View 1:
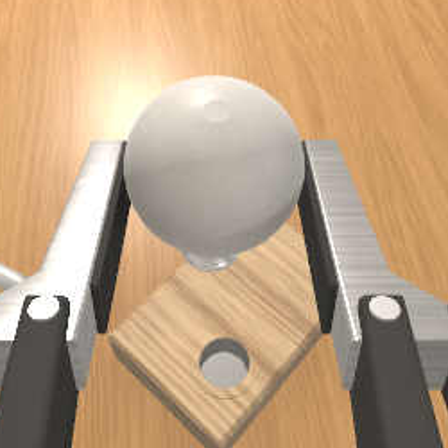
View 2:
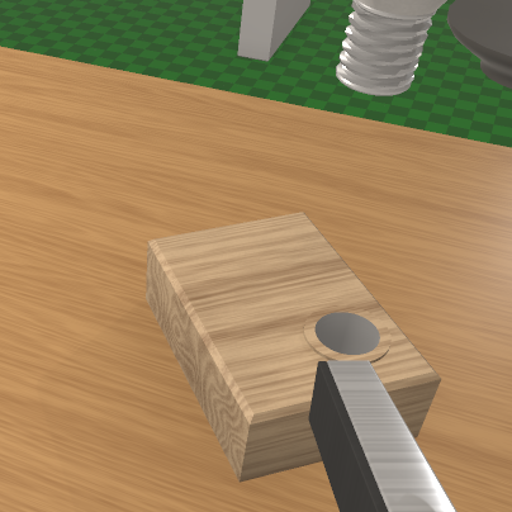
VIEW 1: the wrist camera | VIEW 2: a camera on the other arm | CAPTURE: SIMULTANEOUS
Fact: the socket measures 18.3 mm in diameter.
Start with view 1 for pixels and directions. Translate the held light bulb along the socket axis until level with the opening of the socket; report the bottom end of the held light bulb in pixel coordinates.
(211, 338)

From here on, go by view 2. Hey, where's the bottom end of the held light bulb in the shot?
(372, 79)

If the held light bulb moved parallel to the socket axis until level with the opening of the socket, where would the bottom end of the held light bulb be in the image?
(312, 332)

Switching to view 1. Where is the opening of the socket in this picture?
(224, 362)

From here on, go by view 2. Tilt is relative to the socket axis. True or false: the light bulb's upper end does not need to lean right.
true

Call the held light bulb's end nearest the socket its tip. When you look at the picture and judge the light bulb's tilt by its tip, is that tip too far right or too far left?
The tip is too far left.

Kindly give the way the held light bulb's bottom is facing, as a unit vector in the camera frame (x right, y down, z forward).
[-0.05, 0.70, 0.72]

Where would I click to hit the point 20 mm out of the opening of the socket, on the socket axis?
(362, 277)

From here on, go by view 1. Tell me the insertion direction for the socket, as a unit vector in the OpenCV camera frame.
[0.00, 0.59, 0.80]

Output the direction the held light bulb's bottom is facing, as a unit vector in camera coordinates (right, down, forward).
[-0.03, 0.55, 0.83]

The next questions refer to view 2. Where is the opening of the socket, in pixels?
(347, 332)

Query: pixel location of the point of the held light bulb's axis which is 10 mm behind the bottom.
(385, 33)

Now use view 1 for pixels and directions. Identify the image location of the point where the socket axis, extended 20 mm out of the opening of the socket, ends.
(225, 344)

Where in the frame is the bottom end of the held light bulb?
(210, 244)
